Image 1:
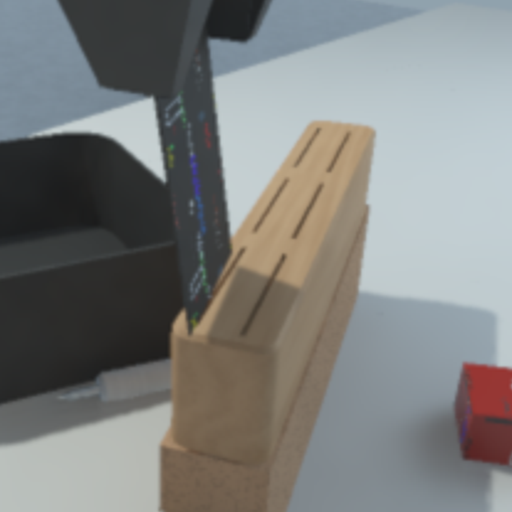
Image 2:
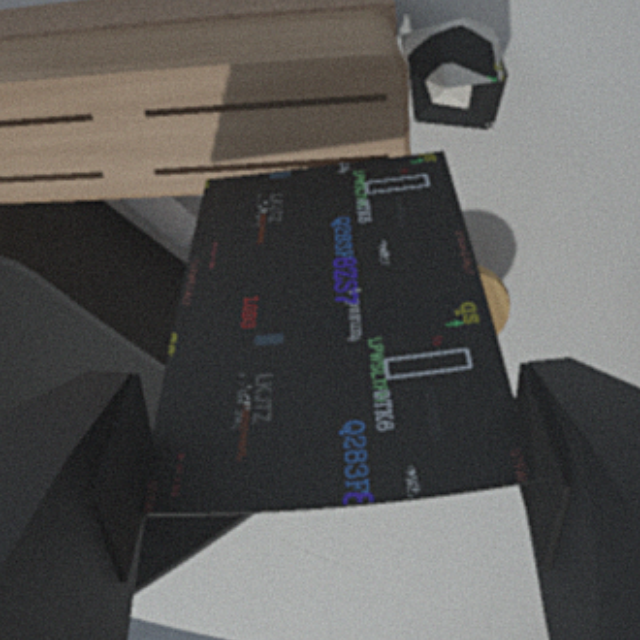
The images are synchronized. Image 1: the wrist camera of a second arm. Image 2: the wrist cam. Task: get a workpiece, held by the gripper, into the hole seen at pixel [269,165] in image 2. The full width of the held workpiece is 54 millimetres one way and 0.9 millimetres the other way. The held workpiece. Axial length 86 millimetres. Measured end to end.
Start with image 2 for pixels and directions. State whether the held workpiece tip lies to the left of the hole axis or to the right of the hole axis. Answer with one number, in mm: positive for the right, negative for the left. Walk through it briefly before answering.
Tip at (324, 166), hole at (269, 165)
Gap along the axis ≈ 4.3 mm
Pushed straight in, it lands at (324, 159)
Its miss has a component of 53.4 px to the right
Scale that way ≈ 4.36 px/mm
Offset = 53.4 / 4.36 = 12.2 mm
Answer: 12.2
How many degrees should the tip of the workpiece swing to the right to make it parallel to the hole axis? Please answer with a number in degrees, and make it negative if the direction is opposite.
1
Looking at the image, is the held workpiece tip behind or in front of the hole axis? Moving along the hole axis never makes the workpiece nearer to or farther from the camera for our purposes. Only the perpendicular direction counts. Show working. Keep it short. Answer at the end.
Image 2: tip at (324, 166), hole at (269, 165)
Image 1: tip at (212, 290), hole at (221, 283)
Let g be the gap along the axis, d the offset away from image 2's camera, and s the offset to the right in image 2
s ≈ 12.2 mm
In image 2 it looks -1.8 mm out along the axis: 0.4 g + 0.91 d - 0.08 s = -1.8
In image 1 it looks -2.4 mm out along the axis: 0.87 g + 0.21 d - 0.45 s = -2.4
Solving: g = 4.2 mm, d = -2.8 mm
Answer: in front
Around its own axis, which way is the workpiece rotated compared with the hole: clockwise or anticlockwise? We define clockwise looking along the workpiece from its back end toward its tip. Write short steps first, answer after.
Across its tip, its midline runs from (212, 179) to (437, 152)
Matched to the hole, that would run from (211, 173) to (438, 158)
So it's rolled about 4° anticlockwise
Answer: anticlockwise
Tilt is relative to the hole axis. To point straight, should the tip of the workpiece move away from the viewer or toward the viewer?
away
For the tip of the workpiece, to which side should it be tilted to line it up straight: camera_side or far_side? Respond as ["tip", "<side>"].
["tip", "far_side"]
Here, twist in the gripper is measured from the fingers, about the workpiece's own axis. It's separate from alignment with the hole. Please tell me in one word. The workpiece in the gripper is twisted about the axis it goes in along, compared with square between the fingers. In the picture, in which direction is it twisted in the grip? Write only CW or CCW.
CCW
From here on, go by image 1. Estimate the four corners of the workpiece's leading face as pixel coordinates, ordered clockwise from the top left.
(229, 254), (232, 254), (192, 333), (189, 333)
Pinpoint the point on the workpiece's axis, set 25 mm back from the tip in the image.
(203, 216)
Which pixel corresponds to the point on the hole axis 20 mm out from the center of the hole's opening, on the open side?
(224, 228)
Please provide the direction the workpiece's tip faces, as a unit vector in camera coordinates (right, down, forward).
[0.14, 0.89, 0.43]
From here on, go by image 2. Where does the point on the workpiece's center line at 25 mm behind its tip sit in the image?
(325, 234)
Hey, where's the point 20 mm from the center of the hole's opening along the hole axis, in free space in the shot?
(263, 203)
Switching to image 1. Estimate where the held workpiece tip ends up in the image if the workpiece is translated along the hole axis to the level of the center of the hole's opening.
(212, 302)
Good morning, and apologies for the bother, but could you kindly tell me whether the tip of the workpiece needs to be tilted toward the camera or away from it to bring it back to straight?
Away
